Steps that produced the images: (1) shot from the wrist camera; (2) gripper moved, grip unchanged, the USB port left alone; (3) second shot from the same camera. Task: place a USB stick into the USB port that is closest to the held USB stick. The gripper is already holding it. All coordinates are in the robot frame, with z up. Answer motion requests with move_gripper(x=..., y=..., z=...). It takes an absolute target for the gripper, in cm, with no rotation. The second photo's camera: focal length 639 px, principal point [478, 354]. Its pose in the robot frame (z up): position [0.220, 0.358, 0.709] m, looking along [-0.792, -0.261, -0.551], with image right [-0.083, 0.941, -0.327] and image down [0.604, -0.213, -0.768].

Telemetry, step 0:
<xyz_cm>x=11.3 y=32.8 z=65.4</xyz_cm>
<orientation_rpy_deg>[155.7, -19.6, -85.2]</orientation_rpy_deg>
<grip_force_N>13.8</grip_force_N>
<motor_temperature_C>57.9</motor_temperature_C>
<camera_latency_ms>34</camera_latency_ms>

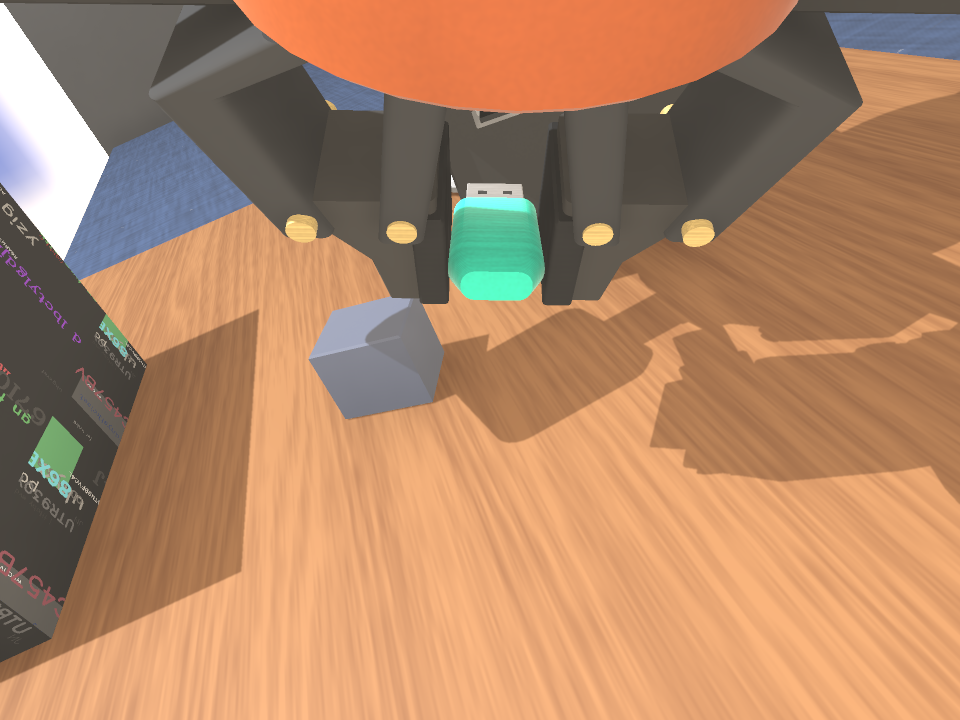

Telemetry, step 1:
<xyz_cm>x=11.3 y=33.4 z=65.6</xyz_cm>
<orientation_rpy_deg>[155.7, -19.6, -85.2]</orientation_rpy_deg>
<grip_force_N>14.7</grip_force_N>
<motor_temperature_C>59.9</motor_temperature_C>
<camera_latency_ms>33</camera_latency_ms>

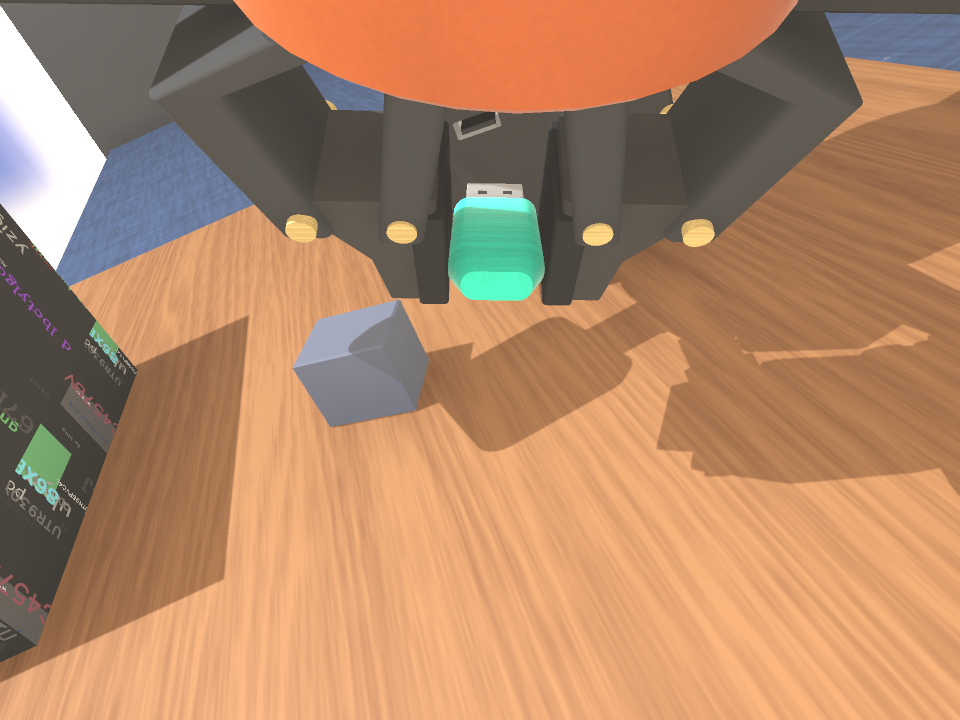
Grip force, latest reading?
14.7 N
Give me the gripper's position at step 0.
x=11.3 y=32.8 z=65.4
